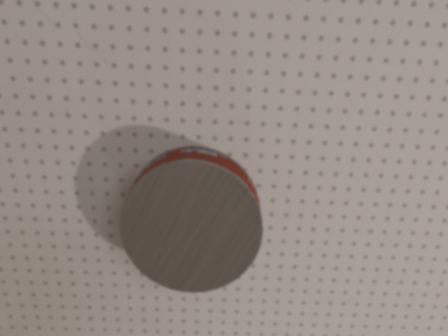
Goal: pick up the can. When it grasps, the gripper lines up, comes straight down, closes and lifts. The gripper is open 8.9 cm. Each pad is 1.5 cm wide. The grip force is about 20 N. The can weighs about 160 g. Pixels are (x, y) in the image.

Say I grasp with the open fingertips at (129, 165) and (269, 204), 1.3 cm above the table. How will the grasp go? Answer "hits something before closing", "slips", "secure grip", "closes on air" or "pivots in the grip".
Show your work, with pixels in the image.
Way in: clear.
The fingers overlap it by 2.2 cm from their tips.
Width at the pads: 7.9 cm
Once gripped, the pads press on it about 10° from head-on.
Weight: about 160 g
Center of mass: (193, 220), 2.2 cm horizontally from the middle of where it's gripped
The pads can hold that.
Answer: secure grip
